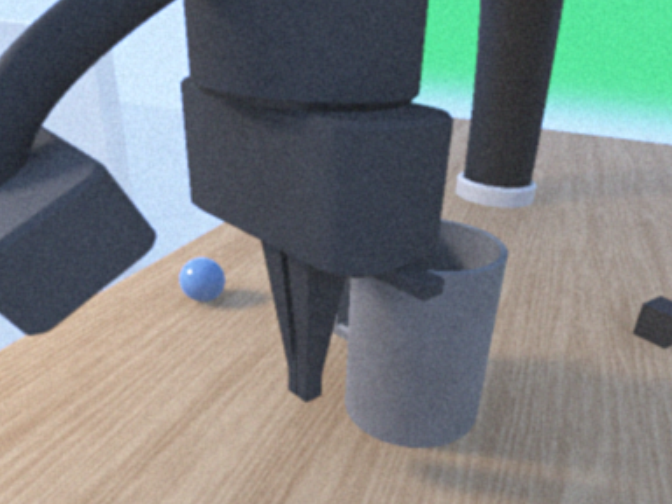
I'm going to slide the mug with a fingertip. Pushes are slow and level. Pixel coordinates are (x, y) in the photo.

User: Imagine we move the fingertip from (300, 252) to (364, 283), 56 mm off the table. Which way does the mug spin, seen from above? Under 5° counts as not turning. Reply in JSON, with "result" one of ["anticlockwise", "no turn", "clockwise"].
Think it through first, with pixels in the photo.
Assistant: In the photo, it goes mostly right.
The center of mass is at (409, 333). Projected to the push's height, it's at (412, 306).
The push's line passes through the center of mass.
Pushing right, through the center of mass, slides it with almost no turn.
Answer: {"result": "no turn"}
